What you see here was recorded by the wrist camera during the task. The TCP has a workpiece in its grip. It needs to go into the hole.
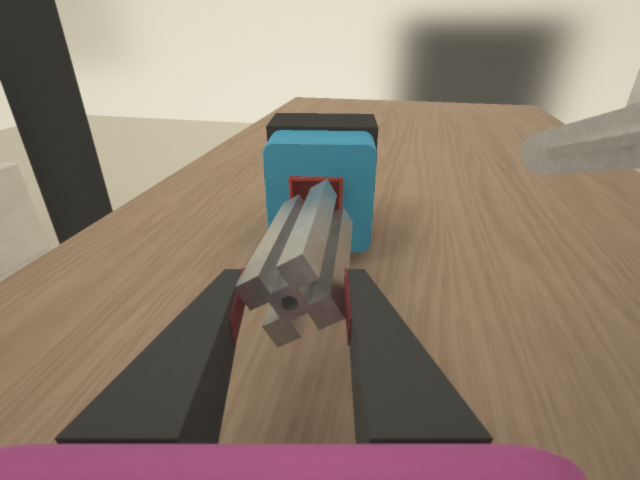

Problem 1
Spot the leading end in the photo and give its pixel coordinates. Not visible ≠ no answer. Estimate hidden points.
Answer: (318, 212)

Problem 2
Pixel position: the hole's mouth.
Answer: (315, 203)

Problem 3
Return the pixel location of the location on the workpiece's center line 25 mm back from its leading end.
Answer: (313, 228)

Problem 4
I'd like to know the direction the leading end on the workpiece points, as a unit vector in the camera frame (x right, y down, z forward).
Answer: [0.10, -0.40, 0.91]

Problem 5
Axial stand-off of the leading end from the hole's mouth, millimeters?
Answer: 29.7 mm

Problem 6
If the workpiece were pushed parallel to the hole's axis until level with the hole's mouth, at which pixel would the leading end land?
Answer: (320, 193)

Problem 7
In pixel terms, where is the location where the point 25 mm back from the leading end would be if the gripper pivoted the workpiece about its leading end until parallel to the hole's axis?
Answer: (315, 232)

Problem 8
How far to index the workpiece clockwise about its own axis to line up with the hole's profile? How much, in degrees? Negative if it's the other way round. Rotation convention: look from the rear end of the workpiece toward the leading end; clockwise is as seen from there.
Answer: 31.1

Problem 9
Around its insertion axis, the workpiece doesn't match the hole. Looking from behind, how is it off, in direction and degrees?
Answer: Counter-clockwise by 31.1°

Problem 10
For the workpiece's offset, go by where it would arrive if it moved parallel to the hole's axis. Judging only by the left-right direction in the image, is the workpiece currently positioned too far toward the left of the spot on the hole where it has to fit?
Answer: No

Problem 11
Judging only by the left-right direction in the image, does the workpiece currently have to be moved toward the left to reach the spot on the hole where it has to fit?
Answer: Yes

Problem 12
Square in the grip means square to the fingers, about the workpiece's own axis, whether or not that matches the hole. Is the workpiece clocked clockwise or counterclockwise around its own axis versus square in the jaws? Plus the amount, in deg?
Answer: 30.6° counterclockwise

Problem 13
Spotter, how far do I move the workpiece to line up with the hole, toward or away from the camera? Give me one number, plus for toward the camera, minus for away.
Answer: -7.3 mm

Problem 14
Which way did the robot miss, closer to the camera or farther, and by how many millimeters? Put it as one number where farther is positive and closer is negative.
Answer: -7.3 mm

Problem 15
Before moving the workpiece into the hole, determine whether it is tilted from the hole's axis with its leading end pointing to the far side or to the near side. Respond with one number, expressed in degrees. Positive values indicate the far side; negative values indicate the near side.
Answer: 4.3

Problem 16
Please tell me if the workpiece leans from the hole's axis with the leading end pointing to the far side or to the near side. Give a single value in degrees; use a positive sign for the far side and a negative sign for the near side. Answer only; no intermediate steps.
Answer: 4.3
